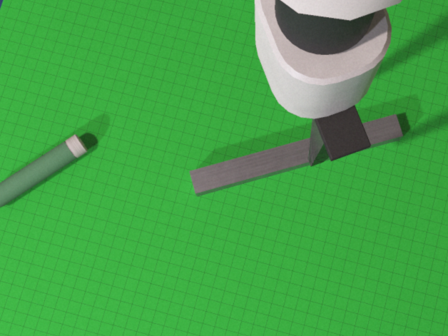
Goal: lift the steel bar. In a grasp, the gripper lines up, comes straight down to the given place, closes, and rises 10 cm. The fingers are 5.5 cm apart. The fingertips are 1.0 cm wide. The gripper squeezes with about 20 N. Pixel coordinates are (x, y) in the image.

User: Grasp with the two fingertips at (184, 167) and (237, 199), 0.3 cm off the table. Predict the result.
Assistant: It swings in the fingers, since they grip too far from its center of mass.
